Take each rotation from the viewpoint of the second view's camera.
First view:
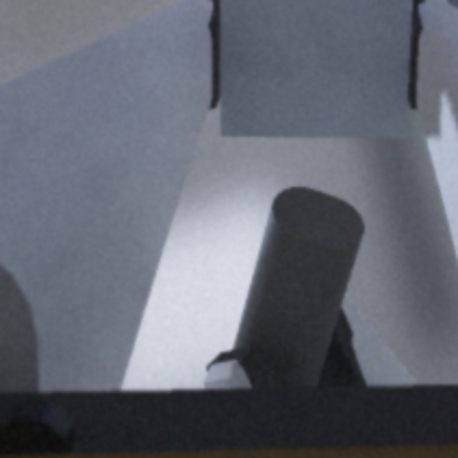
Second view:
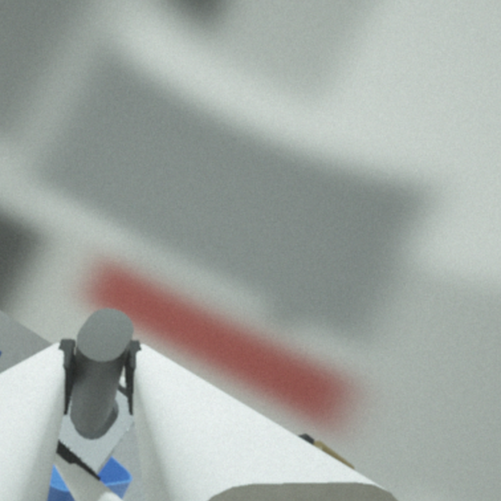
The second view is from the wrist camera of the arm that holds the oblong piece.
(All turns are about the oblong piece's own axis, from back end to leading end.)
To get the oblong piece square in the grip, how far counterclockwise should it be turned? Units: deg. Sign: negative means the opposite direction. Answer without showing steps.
27

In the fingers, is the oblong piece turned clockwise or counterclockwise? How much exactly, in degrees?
clockwise, 27°
